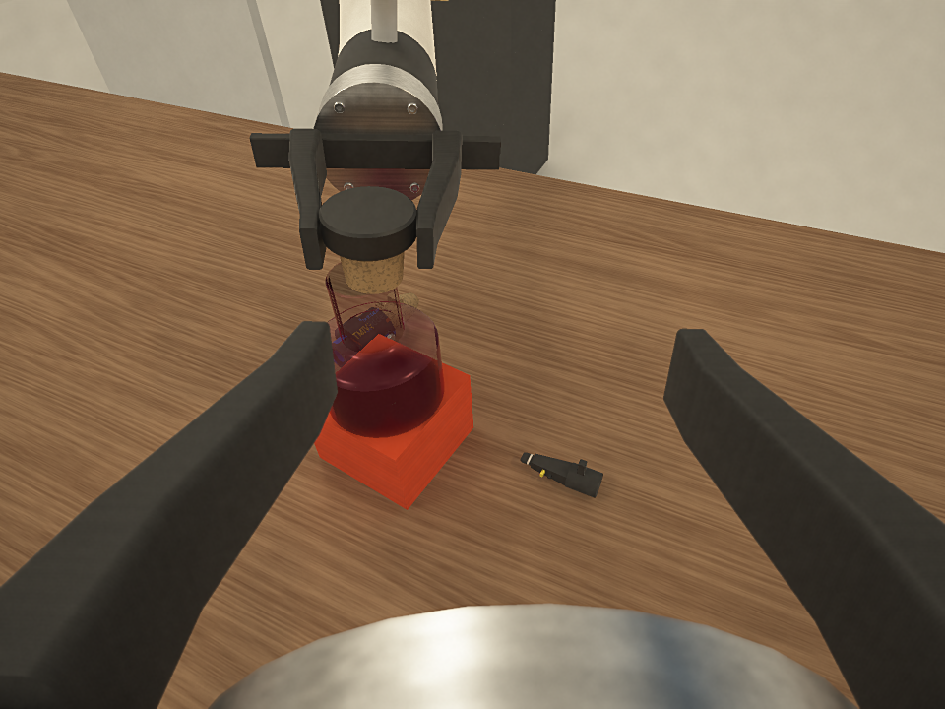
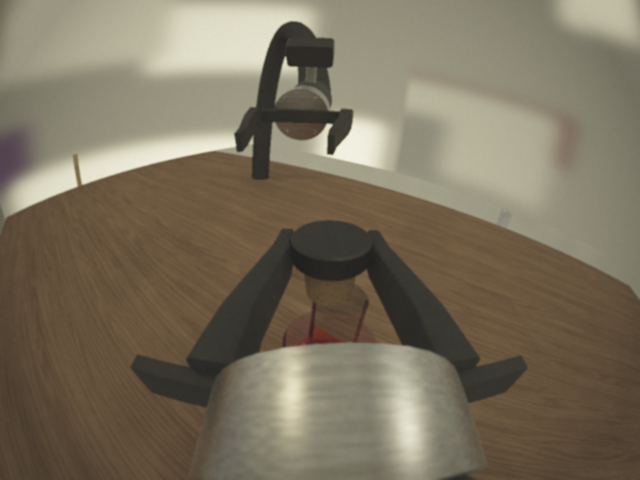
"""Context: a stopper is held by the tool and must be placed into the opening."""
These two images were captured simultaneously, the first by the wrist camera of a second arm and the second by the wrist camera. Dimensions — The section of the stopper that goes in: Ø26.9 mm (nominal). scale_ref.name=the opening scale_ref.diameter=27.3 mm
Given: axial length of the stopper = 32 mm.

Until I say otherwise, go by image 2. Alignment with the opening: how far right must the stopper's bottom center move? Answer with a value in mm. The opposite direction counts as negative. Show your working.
Bottom at x=329, y=290, opening at x=341, y=296
Gap along the axis ≈ 1.2 mm
Pushed straight in, it lands at x=328, y=292
Its miss has a component of 13.2 px left
Scale that way ≈ 1.89 px/mm
Offset = 13.2 / 1.89 = 7.0 mm
=> 7.0
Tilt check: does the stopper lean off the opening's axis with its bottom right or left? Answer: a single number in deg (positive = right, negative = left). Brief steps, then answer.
Bottom at x=329, y=290
30 mm back along its center line: x=331, y=241
If it were straight, that would be at x=337, y=241
The difference has a component of 5.4 px left
At about 2.15 px/mm, that's 5.4 / 2.15 = 2.5 mm
Its top leans asin(2.5 / 30) = 5° that way, so its bottom points right
=> 5
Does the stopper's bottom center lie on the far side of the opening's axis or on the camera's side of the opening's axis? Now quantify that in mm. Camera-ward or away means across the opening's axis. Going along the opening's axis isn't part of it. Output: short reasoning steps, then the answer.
Image 2: bottom at x=329, y=290, opening at x=341, y=296
Image 1: bottom at x=374, y=276, opening at x=359, y=275
Let g be the gap along the axis, d the offset away from image 2's camera, and s the offset to the right in image 2
s ≈ -7.0 mm
In image 2 it looks 1.9 mm out along the axis: 0.76 g + 0.65 d + 0.02 s = 1.9
In image 1 it looks -1.5 mm out along the axis: 0.81 g - 0.55 d + 0.21 s = -1.5
Solving: g = 1.2 mm, d = 1.8 mm
=> 1.8 mm to the far side
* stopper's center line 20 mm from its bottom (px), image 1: x=370, y=236
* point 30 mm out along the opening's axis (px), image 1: x=346, y=215
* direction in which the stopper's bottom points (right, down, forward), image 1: [-0.05, 0.72, 0.70]
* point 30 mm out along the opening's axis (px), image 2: x=351, y=247
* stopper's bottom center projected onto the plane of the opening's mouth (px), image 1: x=374, y=278
